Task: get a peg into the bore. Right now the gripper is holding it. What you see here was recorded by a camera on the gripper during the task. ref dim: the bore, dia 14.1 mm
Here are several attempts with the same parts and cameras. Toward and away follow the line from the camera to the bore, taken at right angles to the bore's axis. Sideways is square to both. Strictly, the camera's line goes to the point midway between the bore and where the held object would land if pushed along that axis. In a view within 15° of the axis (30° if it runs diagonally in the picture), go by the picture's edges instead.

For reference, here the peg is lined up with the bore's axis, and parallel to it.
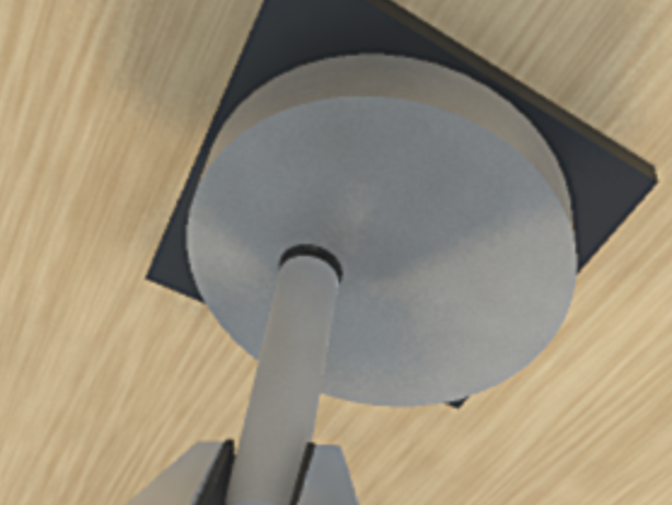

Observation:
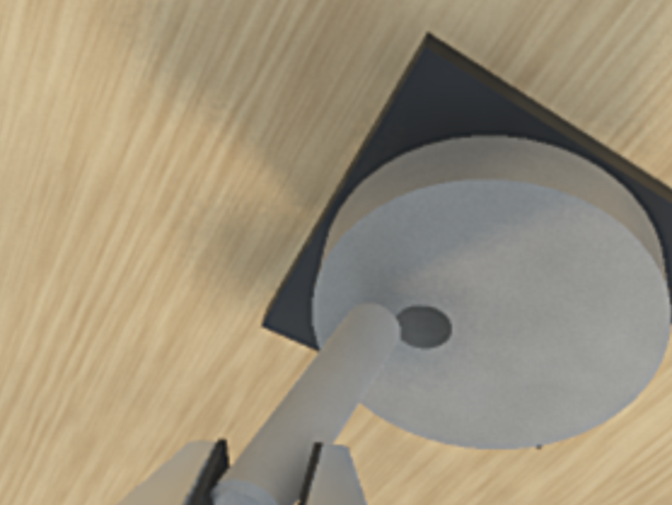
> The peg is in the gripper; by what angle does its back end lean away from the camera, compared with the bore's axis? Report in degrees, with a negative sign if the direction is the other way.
-11
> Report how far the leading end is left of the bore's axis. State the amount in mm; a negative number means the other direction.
11
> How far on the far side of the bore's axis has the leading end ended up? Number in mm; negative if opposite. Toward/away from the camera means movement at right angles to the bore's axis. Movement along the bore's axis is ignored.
-4
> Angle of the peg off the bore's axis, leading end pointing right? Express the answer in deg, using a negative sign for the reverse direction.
13
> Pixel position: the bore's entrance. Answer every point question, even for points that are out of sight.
(423, 327)

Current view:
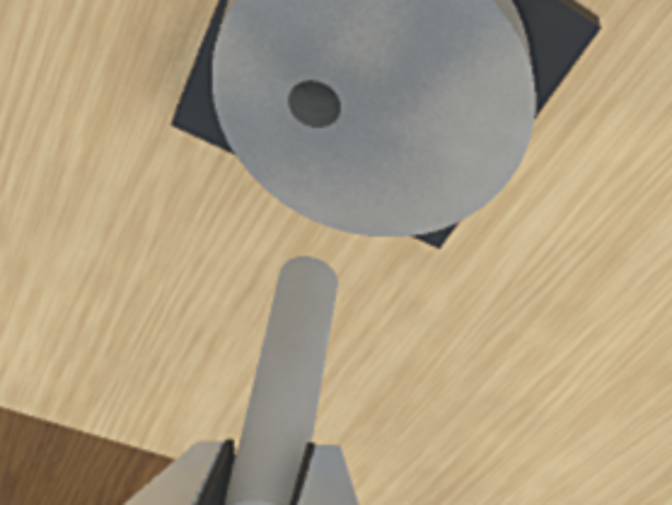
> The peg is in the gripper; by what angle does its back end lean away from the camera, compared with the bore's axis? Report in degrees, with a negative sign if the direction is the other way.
-2
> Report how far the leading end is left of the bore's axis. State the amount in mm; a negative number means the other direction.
-4
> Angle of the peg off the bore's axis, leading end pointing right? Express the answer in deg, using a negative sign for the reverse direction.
3
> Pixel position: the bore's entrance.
(314, 104)

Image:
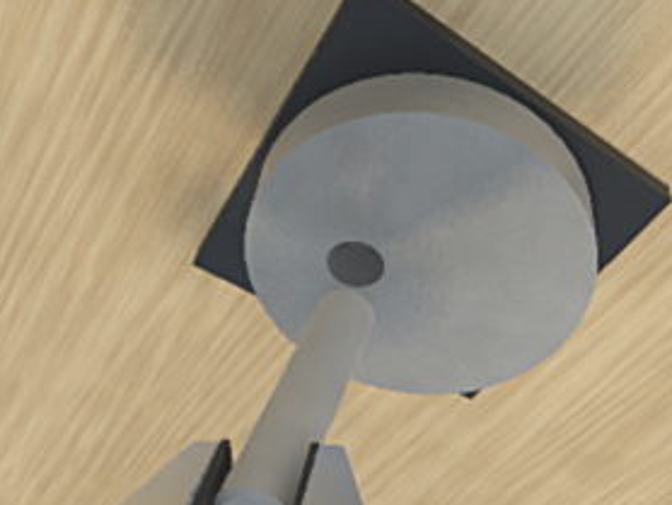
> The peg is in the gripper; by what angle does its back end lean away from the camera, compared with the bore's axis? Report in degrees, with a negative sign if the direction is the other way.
-8
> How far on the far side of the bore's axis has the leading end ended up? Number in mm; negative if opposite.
-2
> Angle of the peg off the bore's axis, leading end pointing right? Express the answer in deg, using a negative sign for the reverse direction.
9
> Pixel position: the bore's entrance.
(355, 264)

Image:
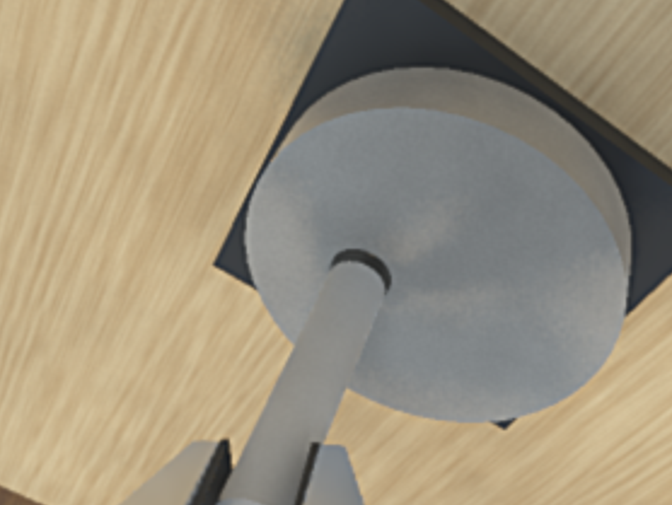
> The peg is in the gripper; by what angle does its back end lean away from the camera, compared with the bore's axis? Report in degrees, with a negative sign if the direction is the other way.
0
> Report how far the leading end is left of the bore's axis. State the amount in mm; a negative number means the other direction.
0
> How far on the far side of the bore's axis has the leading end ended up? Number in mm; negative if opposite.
0
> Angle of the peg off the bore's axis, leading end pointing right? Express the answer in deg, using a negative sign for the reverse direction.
0
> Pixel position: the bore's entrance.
(360, 274)

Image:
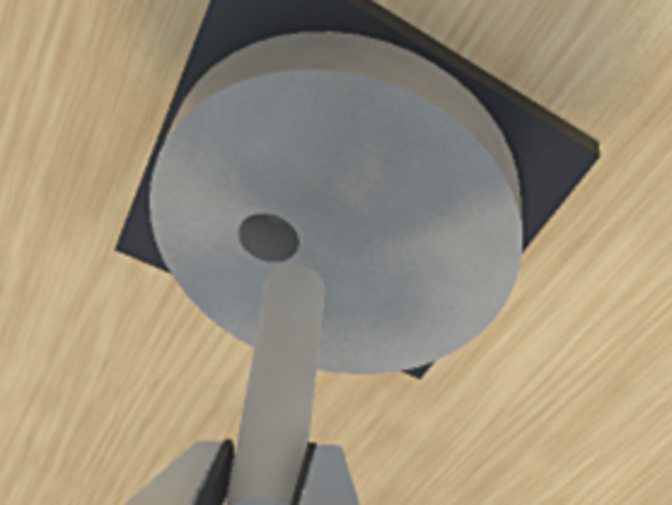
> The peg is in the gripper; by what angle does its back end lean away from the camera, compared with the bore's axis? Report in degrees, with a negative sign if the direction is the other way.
-3
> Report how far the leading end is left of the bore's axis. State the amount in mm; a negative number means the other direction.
-8
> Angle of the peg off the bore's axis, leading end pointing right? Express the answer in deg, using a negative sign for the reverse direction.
-2
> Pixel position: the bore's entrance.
(268, 238)

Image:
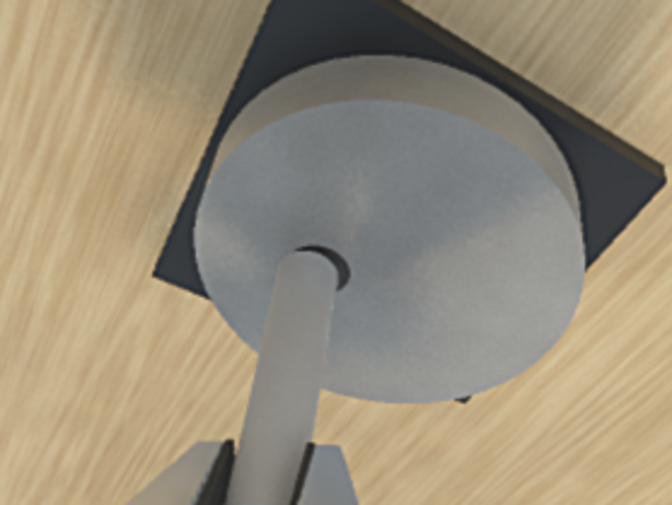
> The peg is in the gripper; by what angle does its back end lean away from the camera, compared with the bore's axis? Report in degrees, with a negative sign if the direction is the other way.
0
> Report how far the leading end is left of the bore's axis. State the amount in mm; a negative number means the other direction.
2
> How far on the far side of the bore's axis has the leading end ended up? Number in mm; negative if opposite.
-1
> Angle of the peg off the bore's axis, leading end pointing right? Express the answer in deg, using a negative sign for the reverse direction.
0
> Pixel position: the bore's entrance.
(318, 270)

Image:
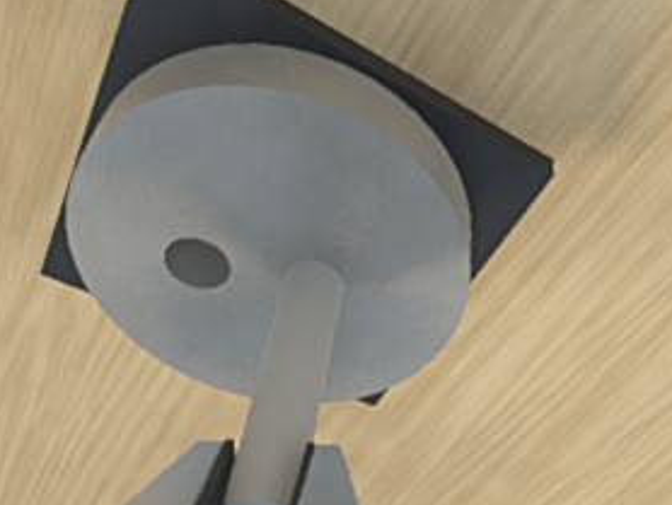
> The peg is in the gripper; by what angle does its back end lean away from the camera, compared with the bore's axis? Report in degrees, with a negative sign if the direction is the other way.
-1
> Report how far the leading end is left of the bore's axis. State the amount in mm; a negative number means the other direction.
-25
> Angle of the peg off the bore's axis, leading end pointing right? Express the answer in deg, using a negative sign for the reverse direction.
1
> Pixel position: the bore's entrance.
(197, 264)
